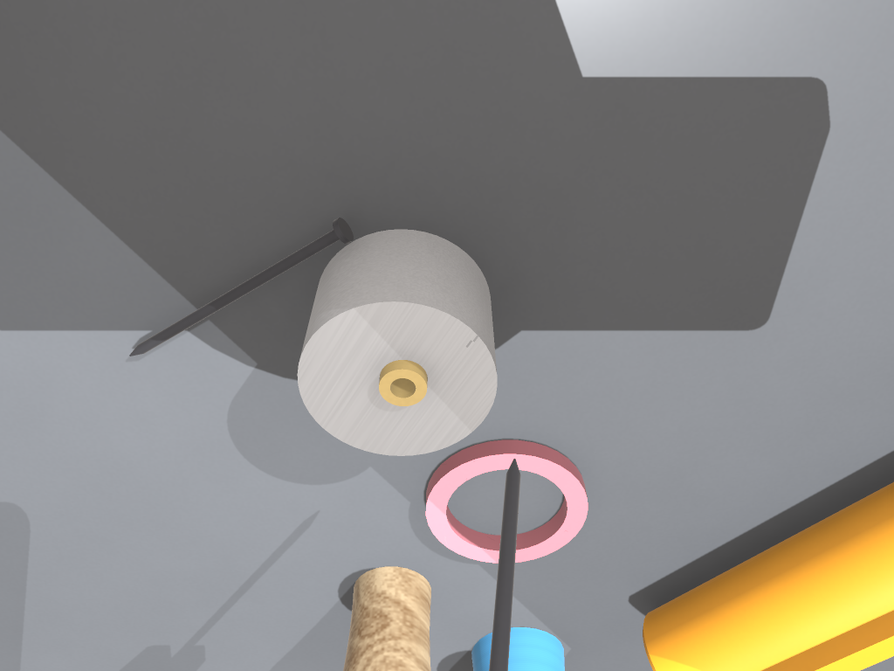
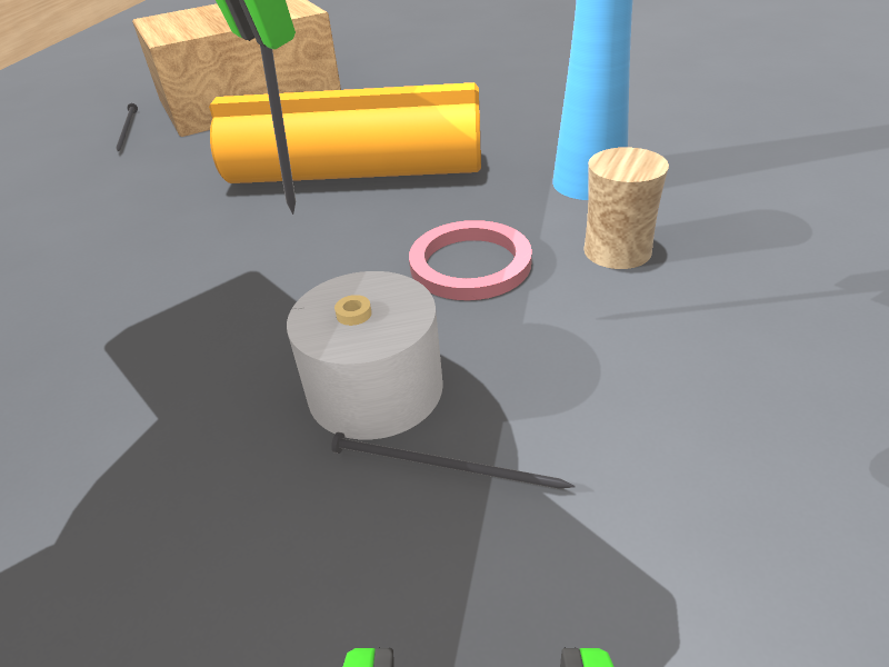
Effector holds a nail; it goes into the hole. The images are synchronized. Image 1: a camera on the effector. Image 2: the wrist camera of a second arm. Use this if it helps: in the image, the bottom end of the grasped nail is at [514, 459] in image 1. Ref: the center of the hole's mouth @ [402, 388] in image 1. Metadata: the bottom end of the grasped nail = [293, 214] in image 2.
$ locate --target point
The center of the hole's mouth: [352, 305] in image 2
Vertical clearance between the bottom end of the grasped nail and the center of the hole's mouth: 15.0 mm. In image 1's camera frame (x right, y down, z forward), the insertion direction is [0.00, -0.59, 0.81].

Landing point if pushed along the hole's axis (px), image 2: [308, 276]
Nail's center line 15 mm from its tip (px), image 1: [507, 553]
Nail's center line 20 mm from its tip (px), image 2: [277, 117]
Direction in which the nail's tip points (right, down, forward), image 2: [-0.03, 0.71, 0.71]
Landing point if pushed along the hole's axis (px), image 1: [507, 385]
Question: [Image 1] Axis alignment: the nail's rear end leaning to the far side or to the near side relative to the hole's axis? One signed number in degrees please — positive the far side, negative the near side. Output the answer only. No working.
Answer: +1
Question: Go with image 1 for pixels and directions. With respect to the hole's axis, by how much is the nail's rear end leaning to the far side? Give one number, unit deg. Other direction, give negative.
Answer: +1
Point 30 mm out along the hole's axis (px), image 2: [324, 164]
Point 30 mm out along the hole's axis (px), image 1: [390, 556]
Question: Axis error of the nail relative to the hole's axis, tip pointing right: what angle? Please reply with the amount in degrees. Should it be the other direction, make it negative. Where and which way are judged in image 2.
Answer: -4
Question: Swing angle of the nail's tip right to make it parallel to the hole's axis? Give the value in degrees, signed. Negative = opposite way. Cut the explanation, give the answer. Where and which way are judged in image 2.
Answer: +4
